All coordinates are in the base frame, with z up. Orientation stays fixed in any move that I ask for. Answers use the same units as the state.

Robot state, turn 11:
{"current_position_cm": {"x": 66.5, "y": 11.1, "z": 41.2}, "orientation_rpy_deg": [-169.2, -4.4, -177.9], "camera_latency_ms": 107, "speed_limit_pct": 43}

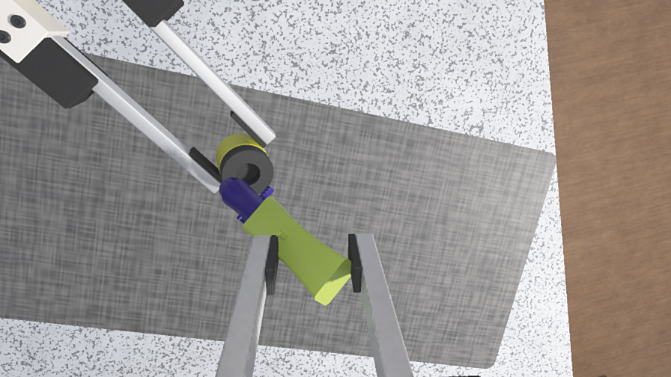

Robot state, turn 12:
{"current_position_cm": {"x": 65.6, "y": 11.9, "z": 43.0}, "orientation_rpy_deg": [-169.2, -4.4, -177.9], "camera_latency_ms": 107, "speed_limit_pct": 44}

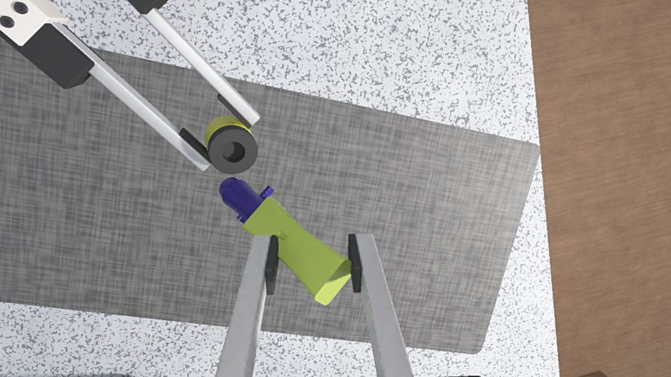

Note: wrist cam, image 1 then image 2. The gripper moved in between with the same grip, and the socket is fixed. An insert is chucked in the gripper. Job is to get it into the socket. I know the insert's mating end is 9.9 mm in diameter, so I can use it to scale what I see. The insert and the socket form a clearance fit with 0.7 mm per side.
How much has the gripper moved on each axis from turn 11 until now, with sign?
{"x": -0.9, "y": 0.8, "z": 1.8}
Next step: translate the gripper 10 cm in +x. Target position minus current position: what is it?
{"x": 10.0, "y": 0.0, "z": 0.0}
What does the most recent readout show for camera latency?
107 ms
